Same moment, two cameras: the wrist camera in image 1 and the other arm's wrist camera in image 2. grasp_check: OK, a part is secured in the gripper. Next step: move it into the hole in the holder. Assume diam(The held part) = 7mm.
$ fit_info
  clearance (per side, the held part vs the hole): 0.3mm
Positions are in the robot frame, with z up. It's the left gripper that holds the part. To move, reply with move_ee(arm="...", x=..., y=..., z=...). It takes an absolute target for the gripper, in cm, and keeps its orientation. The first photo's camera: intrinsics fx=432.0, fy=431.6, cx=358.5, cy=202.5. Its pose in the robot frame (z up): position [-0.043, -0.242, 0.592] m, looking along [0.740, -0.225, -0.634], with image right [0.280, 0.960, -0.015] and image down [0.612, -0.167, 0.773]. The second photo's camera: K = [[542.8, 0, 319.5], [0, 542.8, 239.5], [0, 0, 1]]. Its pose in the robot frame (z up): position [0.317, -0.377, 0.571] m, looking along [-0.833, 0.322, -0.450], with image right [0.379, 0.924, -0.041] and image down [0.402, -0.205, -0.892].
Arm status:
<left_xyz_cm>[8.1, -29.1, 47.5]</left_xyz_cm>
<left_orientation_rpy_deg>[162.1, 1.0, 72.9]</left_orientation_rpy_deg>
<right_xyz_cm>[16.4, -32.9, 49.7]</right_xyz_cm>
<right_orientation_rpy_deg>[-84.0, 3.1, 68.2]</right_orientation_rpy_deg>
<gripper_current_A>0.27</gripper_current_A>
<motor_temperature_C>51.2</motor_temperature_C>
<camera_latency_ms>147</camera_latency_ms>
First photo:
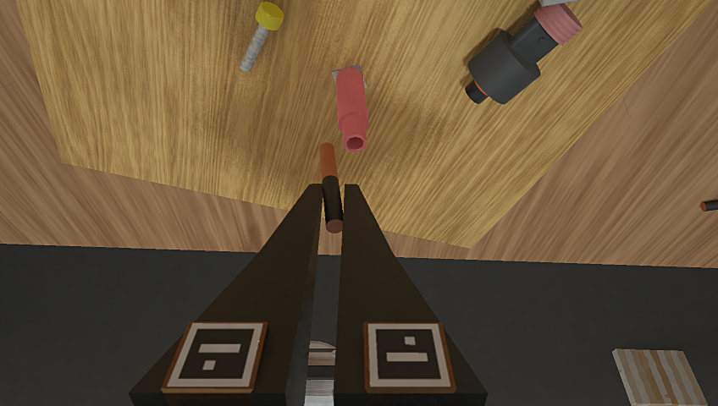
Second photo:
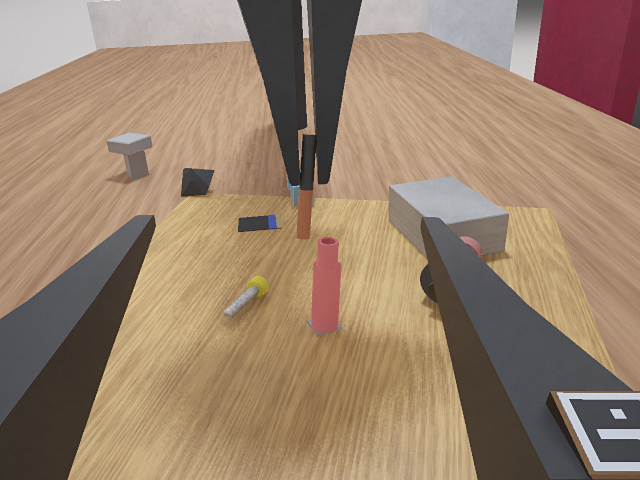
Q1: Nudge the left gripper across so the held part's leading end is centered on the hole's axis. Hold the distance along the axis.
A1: move_ee(arm="left", x=8.4, y=-27.8, z=47.4)
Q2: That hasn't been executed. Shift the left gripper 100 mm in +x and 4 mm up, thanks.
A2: move_ee(arm="left", x=18.1, y=-29.1, z=47.9)
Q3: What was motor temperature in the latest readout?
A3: 51.2 C
